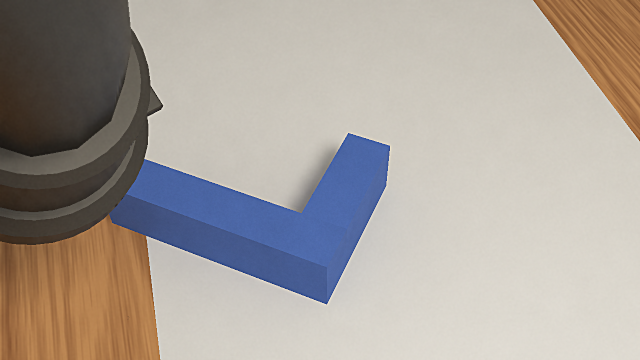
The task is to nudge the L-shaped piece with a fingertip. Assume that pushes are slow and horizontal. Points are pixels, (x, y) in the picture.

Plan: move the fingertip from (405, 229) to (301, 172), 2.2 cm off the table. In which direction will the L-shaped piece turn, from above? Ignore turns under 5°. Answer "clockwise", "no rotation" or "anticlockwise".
anticlockwise
